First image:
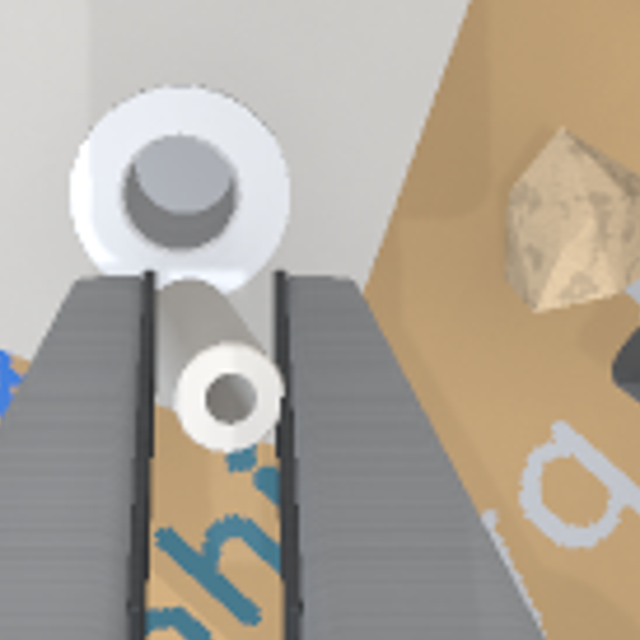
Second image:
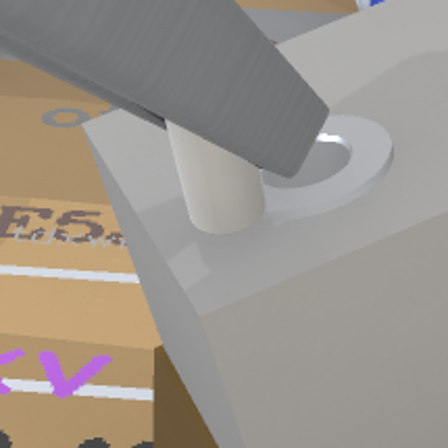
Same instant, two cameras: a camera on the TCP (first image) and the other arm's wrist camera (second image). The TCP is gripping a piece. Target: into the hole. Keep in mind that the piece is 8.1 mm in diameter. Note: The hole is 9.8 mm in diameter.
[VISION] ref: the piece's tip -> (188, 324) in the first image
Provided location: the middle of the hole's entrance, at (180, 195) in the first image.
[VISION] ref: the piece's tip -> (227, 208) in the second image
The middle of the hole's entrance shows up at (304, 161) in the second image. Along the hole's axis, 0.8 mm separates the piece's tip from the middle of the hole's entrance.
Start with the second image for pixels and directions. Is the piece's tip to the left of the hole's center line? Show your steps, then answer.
Leading end at (227, 208), hole at (304, 161)
Gap along the axis ≈ 0.8 mm
Pushed straight in, it lands at (229, 214)
Its miss has a component of 87.0 px left
Scale that way ≈ 9.43 px/mm
Offset = 87.0 / 9.43 = 9.2 mm
Answer: Yes
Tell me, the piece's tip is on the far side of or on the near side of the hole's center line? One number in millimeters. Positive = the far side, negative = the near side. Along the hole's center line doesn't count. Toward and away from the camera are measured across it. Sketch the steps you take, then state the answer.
Leading end at (227, 208), hole at (304, 161)
Gap along the axis ≈ 0.8 mm
Pushed straight in, it lands at (229, 214)
Its miss has a component of 29.8 px to the near side
Scale that way ≈ 4.67 px/mm
Offset = 29.8 / 4.67 = 6.4 mm
Answer: -6.4
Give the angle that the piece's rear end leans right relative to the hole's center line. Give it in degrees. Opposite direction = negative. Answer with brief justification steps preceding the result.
Leading end at (227, 208)
10 mm back along its center line: (210, 131)
If it were straight, that would be at (201, 126)
The difference has a component of 7.2 px right
At about 9.98 px/mm, that's 7.2 / 9.98 = 0.7 mm
Its rear end leans asin(0.7 / 10) = 4° that way, so its leading end points left
Answer: 4
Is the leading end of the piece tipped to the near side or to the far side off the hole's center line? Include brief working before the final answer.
Leading end at (227, 208)
10 mm back along its center line: (210, 131)
If it were straight, that would be at (201, 126)
The difference has a component of 6.2 px to the near side
At about 4.53 px/mm, that's 6.2 / 4.53 = 1.4 mm
Its rear end leans asin(1.4 / 10) = 8° that way, so its leading end points to the far side
Answer: Far side
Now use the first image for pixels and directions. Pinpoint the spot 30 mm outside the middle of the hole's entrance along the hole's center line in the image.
(170, 261)
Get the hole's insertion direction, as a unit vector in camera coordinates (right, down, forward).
[0.00, -0.07, 1.00]
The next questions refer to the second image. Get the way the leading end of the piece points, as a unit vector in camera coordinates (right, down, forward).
[0.18, 0.75, 0.64]
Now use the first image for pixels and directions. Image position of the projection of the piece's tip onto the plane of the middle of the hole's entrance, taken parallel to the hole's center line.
(188, 322)
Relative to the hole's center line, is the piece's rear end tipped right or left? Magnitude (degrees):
Right, 9 degrees
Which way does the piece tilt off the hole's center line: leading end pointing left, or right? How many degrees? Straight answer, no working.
Left, 9 degrees
